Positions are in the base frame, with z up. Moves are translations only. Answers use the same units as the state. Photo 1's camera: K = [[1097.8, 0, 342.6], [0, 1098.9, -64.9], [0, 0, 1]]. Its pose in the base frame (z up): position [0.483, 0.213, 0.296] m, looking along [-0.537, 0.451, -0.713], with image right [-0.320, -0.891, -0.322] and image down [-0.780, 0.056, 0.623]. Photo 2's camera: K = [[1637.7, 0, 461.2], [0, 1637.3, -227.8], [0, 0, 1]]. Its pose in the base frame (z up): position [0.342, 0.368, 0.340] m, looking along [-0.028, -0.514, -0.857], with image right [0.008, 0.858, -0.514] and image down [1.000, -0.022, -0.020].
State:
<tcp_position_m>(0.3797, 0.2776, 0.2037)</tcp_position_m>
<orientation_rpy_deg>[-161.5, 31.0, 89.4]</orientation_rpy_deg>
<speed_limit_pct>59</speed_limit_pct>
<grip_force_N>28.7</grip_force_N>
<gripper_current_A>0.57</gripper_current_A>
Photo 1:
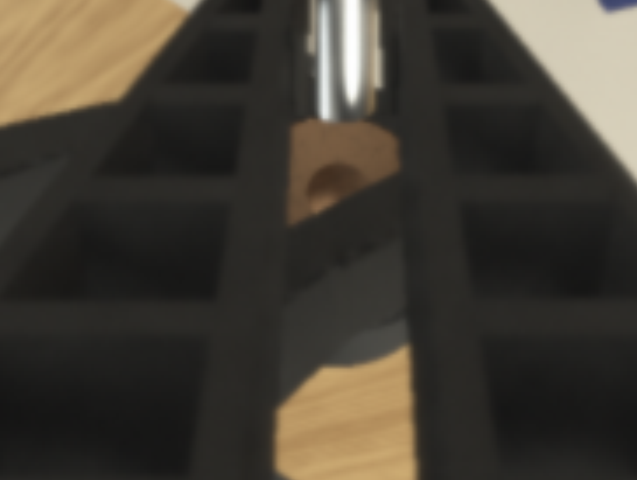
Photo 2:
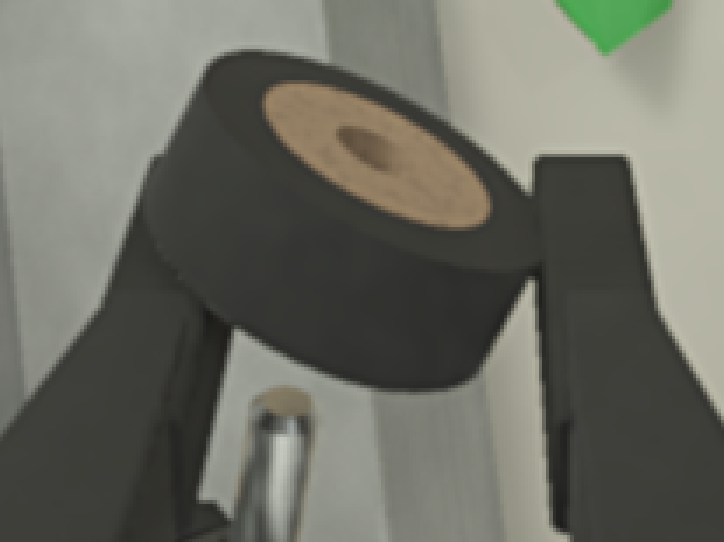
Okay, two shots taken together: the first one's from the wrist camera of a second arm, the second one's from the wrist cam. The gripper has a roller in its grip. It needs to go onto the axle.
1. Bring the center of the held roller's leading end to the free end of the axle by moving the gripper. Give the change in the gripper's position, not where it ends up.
(0.0130, -0.0046, -0.0019)
